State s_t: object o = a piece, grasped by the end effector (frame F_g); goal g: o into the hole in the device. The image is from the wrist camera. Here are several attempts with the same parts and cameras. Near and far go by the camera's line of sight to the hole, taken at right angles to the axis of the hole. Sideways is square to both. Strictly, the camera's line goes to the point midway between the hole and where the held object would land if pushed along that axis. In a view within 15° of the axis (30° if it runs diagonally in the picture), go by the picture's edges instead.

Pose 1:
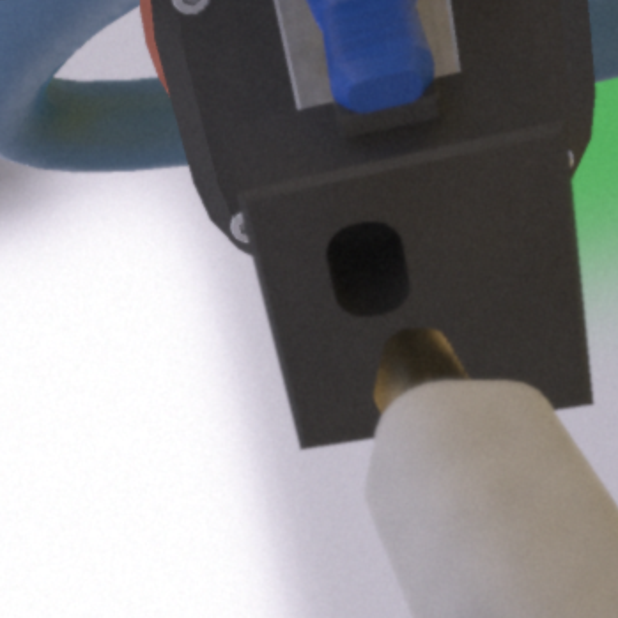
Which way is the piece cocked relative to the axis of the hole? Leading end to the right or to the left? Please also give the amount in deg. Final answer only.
left, 9.9 deg
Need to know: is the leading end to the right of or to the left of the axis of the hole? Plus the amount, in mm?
right, 2.1 mm
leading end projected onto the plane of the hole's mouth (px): [398, 311]

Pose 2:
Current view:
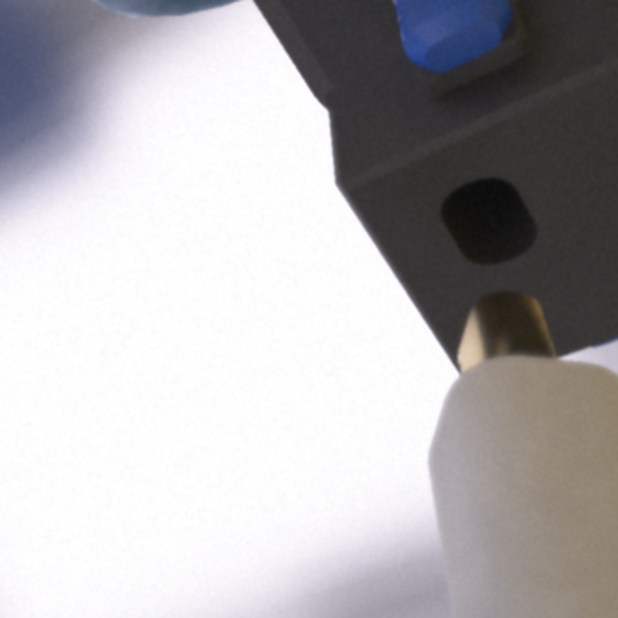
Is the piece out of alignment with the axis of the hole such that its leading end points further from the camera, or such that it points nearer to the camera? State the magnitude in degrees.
further, 5.9 deg
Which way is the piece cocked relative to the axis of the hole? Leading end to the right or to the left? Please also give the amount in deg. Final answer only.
left, 1.7 deg
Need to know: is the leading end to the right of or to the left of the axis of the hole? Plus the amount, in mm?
left, 1.2 mm
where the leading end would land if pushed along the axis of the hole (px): [479, 245]

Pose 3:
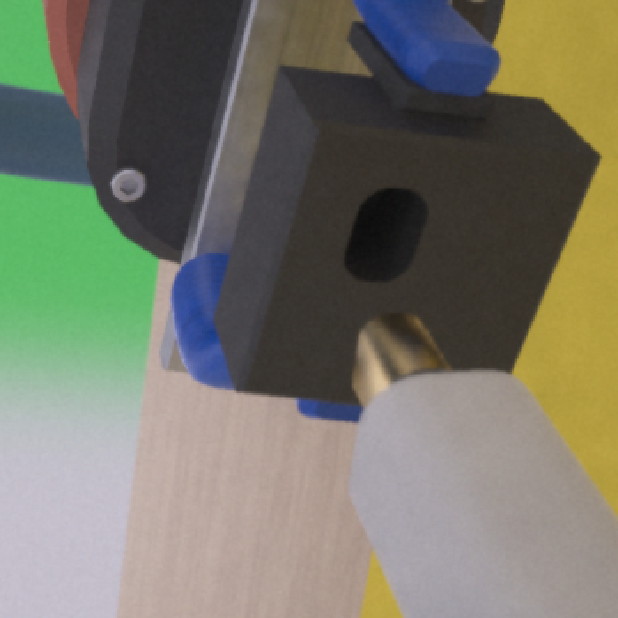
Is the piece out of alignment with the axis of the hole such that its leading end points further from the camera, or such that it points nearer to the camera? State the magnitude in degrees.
nearer, 3.4 deg
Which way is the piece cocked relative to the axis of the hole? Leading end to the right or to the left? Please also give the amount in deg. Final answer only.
left, 1.3 deg
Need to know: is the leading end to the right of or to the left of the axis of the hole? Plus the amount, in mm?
left, 4.9 mm
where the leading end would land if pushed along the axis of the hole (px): [342, 267]

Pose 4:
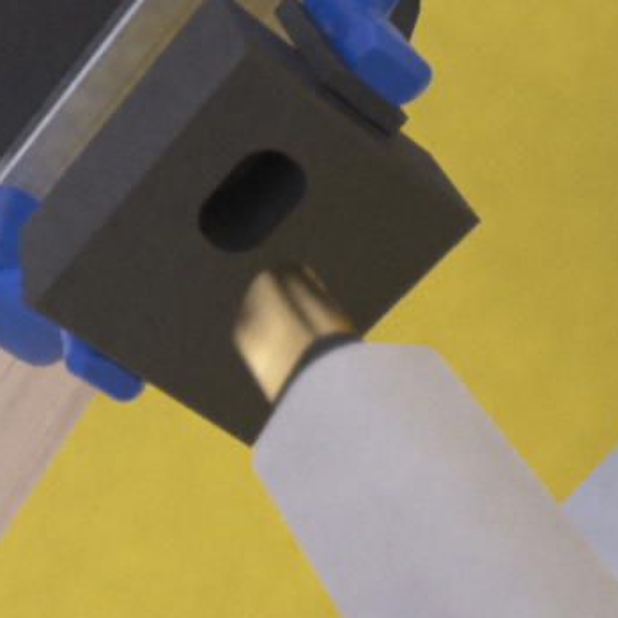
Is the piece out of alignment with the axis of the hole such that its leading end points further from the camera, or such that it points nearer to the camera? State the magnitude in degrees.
nearer, 18.8 deg
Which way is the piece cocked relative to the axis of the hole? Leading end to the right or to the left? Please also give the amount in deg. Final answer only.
left, 10.0 deg
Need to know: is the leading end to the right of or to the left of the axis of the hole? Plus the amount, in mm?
left, 1.8 mm
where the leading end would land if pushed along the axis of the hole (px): [249, 252]

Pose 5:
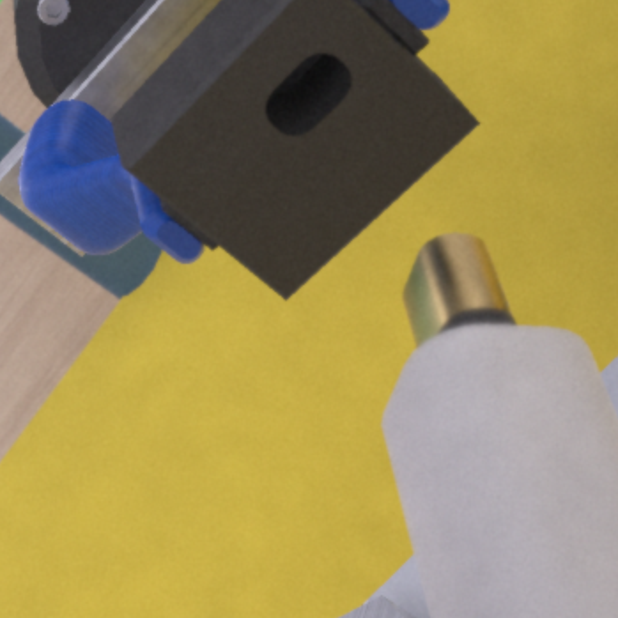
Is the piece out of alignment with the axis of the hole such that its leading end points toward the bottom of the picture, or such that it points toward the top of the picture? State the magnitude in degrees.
up, 15.7 deg
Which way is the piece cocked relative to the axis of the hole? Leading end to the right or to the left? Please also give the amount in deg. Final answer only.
right, 0.8 deg
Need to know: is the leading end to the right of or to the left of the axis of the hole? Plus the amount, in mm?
right, 1.5 mm
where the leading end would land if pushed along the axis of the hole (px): [322, 85]

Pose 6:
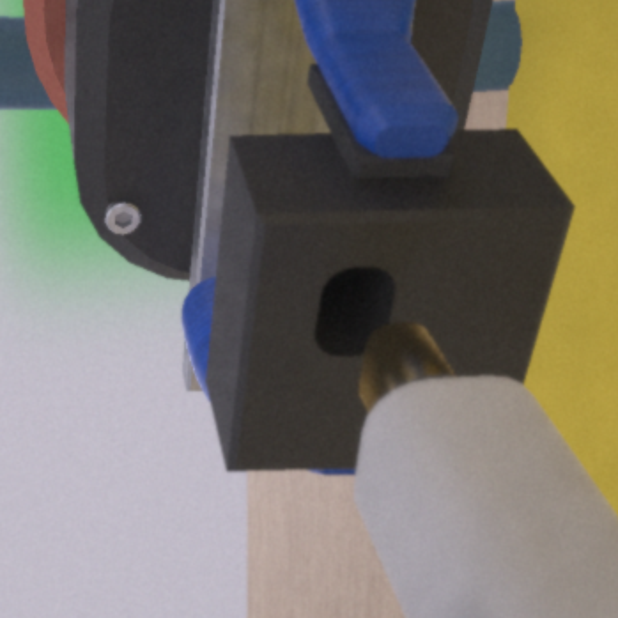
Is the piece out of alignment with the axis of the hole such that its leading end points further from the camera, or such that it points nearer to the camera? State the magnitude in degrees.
further, 2.5 deg
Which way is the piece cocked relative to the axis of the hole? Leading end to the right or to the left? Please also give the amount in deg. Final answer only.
left, 3.5 deg
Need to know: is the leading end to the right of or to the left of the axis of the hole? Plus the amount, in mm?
right, 1.4 mm
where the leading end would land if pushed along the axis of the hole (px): [370, 312]
